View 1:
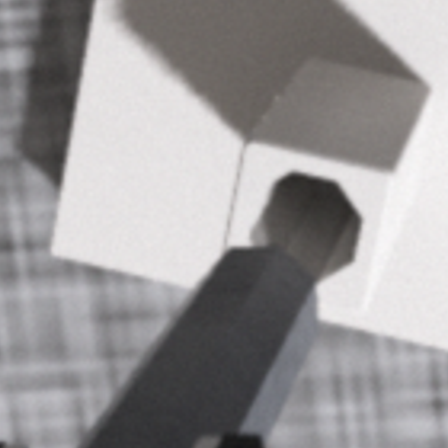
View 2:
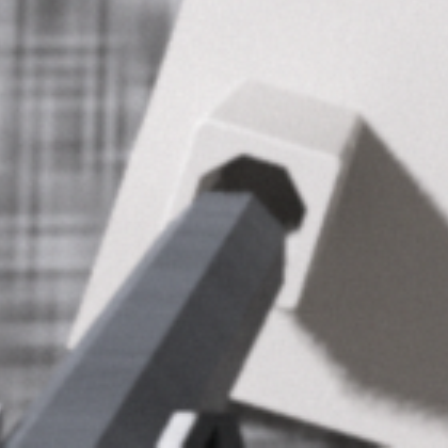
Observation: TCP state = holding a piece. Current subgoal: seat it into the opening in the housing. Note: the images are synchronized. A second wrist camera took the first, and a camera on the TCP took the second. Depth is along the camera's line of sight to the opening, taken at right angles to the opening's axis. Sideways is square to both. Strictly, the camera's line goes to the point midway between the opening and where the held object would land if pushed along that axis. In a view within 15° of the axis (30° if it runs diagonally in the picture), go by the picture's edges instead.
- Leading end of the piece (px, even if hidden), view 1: [258, 305]
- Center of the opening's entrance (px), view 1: [304, 227]
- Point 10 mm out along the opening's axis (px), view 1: [277, 276]
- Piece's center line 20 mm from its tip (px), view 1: [195, 411]
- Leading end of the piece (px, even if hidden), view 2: [226, 252]
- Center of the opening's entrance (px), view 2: [246, 215]
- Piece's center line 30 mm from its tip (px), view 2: [122, 421]
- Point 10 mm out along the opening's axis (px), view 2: [228, 243]
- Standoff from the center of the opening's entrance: 14 mm
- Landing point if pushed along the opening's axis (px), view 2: [252, 210]
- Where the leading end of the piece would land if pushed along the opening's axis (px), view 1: [299, 232]
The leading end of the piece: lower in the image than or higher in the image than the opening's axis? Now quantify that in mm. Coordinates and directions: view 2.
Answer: 0 mm
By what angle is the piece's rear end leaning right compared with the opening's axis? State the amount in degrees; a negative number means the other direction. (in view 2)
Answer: -4
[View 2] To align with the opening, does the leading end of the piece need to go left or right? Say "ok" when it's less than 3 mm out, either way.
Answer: ok
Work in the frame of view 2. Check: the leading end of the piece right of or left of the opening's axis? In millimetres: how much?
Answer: Right, 1 mm
